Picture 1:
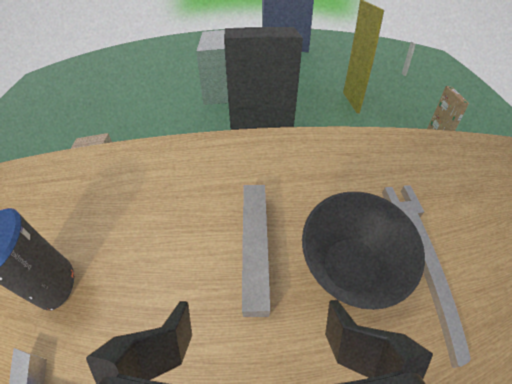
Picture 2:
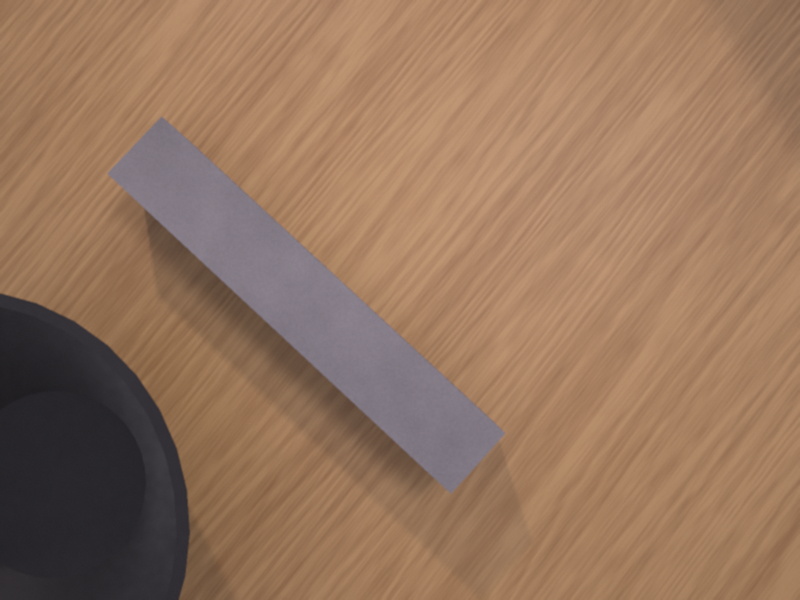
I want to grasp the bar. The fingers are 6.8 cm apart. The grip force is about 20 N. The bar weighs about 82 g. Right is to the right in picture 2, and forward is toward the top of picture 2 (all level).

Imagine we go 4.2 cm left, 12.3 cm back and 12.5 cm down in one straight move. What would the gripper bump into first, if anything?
The bowl
